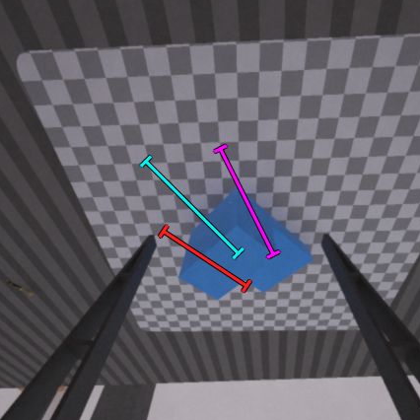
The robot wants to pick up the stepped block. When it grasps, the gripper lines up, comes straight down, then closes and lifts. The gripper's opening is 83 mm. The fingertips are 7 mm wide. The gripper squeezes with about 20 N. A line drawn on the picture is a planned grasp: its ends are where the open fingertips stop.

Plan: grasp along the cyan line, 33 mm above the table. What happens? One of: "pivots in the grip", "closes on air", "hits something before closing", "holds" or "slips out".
hits something before closing
